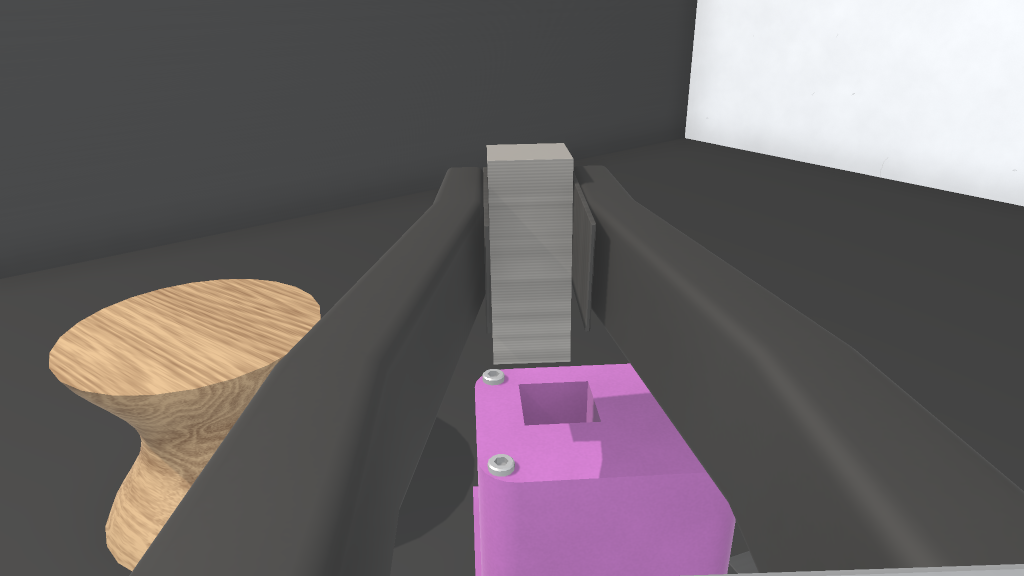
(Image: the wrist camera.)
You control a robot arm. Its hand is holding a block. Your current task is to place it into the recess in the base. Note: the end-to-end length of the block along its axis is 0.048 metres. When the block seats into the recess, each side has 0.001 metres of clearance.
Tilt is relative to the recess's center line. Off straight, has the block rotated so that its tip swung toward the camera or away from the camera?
Toward the camera

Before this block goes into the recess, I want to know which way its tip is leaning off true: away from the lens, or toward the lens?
Toward the lens

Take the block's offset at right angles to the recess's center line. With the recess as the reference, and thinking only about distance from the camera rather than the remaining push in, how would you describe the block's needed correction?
Further from the camera

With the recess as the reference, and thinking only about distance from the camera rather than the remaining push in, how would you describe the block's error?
Closer to the camera than the target

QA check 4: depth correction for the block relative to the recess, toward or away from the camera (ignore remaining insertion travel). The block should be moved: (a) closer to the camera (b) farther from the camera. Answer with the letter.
b

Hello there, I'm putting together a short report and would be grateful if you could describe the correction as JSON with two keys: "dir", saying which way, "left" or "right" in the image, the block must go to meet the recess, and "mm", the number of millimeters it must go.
{"dir": "right", "mm": 7}

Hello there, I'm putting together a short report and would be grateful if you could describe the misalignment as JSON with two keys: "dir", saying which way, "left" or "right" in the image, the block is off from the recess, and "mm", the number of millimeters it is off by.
{"dir": "left", "mm": 7}
